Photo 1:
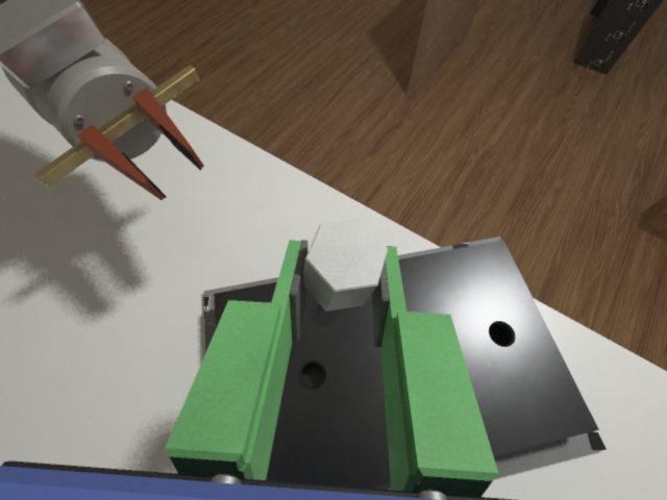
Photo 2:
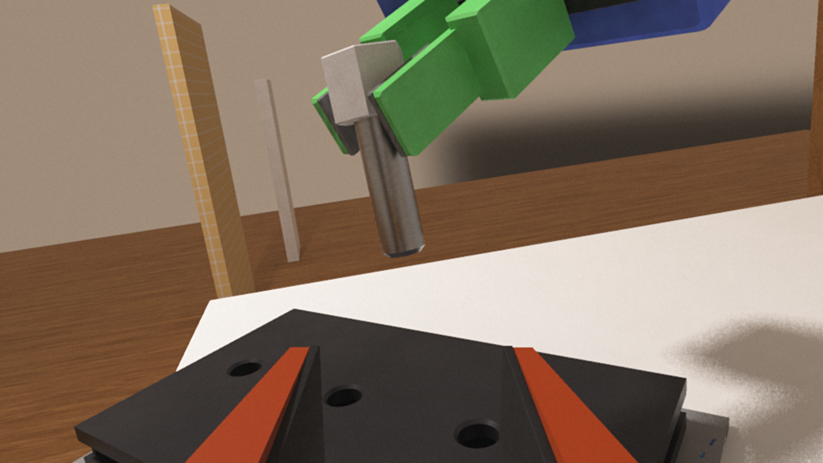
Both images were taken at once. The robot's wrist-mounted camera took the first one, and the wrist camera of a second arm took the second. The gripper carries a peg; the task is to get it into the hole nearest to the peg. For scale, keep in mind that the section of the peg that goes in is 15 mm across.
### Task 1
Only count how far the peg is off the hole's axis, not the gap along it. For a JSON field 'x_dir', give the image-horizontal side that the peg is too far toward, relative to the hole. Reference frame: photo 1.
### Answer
right

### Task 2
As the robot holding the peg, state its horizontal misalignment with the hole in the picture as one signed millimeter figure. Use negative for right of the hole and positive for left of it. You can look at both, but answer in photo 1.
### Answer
-8 mm
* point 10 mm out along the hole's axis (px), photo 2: (475, 409)

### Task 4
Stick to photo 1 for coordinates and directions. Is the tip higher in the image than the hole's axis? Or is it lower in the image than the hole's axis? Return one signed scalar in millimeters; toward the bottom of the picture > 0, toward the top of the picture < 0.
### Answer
-18
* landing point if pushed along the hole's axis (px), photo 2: (430, 448)
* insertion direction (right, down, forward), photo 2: [0.12, 0.96, 0.26]
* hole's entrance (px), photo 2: (477, 432)
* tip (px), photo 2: (405, 253)
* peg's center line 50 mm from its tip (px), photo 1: (339, 273)

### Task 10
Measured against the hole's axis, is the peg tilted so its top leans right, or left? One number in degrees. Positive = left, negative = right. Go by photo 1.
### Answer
-8.3

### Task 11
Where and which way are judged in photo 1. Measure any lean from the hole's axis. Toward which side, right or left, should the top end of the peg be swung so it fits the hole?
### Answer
left
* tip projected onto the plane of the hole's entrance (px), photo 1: (325, 347)
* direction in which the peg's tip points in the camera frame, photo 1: [-0.15, 0.45, 0.88]

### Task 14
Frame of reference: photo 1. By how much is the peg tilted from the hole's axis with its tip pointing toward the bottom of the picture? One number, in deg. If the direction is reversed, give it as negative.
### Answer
-1.1
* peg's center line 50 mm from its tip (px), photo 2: (373, 105)
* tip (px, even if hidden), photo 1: (322, 312)
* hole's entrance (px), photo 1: (312, 374)
